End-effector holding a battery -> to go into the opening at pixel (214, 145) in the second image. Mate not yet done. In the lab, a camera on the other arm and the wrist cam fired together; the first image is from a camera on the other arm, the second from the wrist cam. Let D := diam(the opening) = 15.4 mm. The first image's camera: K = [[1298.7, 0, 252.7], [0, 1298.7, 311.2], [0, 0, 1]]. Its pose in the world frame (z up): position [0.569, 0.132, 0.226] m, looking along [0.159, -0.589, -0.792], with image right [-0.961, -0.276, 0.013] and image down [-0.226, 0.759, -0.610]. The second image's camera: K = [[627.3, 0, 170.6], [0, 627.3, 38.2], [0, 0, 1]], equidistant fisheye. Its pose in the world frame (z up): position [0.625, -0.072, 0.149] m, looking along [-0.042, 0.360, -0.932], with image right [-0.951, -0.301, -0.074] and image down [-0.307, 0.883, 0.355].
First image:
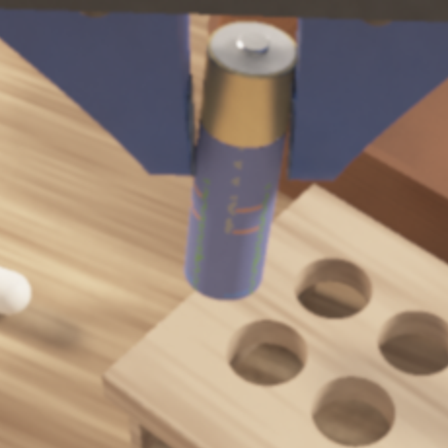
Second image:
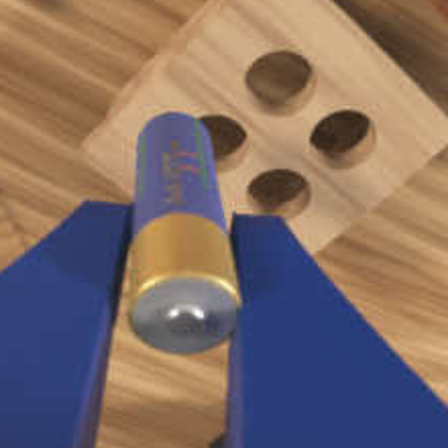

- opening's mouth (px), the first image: (267, 352)
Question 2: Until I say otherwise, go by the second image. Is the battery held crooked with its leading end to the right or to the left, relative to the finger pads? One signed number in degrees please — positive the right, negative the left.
-5
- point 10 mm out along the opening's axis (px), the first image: (268, 319)
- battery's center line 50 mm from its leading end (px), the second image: (185, 318)
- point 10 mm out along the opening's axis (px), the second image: (213, 170)
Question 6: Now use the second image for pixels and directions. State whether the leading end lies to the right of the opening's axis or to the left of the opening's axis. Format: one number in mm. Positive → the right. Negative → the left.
-8.3
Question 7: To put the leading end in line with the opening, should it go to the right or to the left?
right
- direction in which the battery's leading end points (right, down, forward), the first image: [-0.11, 0.67, 0.74]
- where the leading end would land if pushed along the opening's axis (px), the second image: (178, 112)
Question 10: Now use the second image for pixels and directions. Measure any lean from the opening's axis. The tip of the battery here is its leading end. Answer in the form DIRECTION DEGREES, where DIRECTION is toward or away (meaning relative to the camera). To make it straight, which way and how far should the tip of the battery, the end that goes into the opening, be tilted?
toward 5
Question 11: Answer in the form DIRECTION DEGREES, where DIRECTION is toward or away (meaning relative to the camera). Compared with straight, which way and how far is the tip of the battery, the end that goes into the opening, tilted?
away 5
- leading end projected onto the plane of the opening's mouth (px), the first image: (223, 319)
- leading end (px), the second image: (173, 144)
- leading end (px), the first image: (223, 273)
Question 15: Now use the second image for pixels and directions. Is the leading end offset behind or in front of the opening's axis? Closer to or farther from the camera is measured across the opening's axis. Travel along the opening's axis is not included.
in front
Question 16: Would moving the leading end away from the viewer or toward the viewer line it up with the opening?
away
